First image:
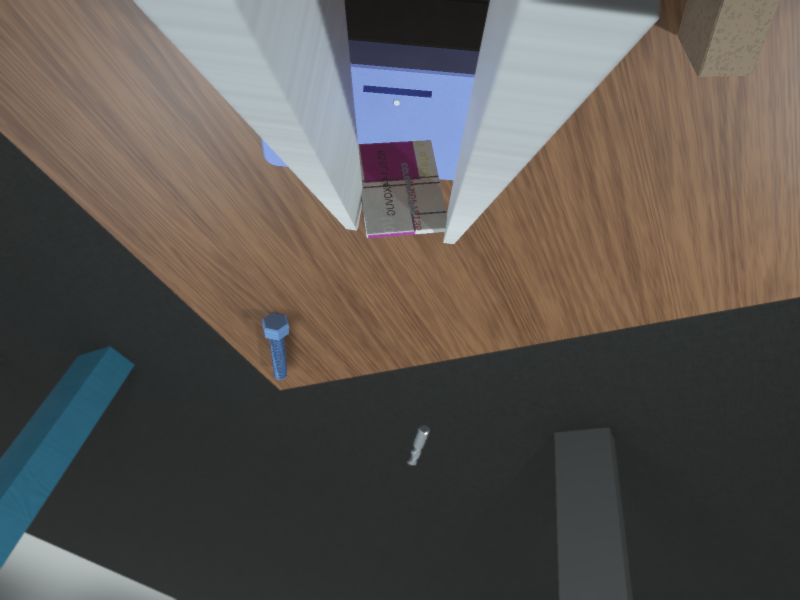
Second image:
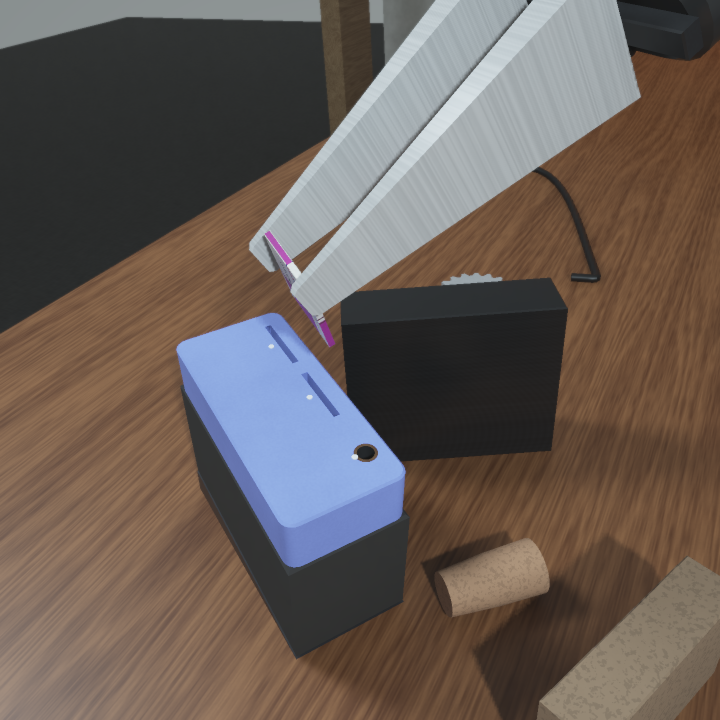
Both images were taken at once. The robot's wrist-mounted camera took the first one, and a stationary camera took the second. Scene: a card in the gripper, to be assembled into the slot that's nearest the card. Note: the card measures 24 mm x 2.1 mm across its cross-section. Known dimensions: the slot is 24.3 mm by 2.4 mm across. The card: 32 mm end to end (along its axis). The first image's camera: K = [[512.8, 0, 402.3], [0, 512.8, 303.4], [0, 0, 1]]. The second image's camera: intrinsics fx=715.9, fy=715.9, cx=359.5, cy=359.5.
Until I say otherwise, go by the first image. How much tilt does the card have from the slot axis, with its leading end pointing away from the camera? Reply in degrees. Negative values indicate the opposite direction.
-19.6
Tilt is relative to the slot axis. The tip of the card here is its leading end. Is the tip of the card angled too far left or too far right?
Too far left
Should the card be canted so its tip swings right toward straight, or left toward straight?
Right
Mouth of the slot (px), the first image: (397, 91)
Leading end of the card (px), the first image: (392, 143)
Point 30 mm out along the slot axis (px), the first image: (393, 135)
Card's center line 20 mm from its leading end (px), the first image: (402, 198)
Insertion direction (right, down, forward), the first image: [0.04, -0.74, 0.67]
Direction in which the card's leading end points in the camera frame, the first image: [-0.15, -0.92, 0.37]
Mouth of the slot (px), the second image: (320, 393)
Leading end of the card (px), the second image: (313, 319)
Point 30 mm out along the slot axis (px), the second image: (317, 324)
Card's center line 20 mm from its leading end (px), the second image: (297, 283)
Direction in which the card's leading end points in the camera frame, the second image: [0.18, 0.47, 0.87]
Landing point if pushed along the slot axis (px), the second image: (316, 395)
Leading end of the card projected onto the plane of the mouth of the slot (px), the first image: (397, 95)
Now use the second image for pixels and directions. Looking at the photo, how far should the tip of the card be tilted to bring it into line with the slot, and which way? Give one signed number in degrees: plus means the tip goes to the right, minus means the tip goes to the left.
-12.1°
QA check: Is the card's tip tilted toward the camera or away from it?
The tip is tilted 20.0° away from the camera.
